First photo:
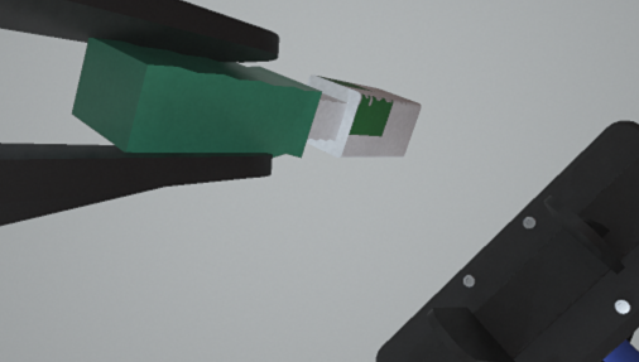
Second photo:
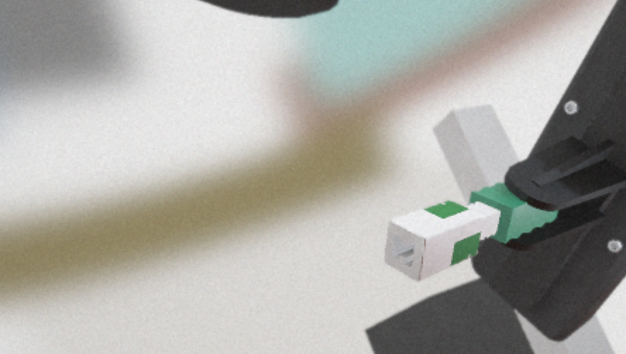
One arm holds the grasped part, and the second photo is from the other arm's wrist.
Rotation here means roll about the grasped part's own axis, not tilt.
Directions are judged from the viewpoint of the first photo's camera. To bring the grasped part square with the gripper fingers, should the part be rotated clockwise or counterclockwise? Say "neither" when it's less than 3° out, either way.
counterclockwise
